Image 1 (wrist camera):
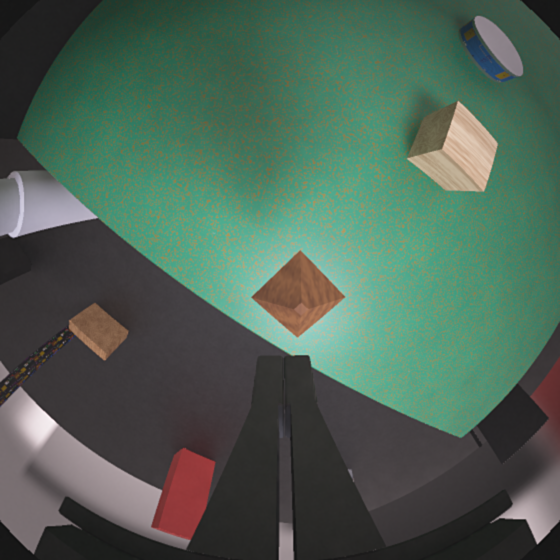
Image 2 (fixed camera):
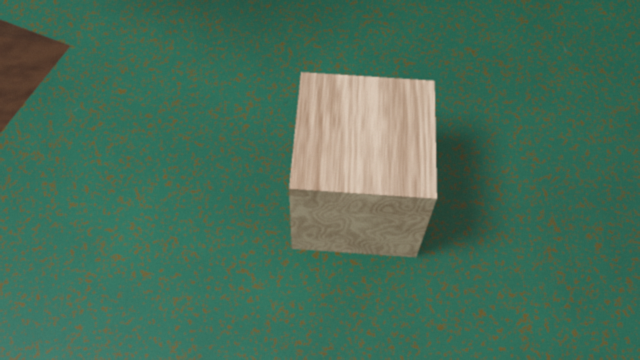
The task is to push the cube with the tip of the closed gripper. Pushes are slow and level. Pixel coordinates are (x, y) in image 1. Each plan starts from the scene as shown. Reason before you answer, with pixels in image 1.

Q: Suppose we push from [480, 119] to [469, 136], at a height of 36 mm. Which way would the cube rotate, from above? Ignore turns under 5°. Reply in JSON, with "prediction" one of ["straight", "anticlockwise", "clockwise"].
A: Center of mass: [453, 149]
The line of the push goes through the center of mass.
That leaves almost no lever to turn it.
Answer: {"prediction": "straight"}

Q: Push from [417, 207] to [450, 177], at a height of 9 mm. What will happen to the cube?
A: Center of mass: [453, 149]
Looking along the push, its line passes 23 mm right of the center of mass.
Pushing on the right turns it counterclockwise.
Answer: It slides, and turns counterclockwise by about 30° (seen from above).

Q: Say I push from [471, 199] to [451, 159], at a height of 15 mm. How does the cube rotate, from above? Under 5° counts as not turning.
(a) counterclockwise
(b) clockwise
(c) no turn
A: Center of mass: [453, 149]
Looking along the push, its line passes 1 mm right of the center of mass.
That leaves almost no lever to turn it.
Answer: c
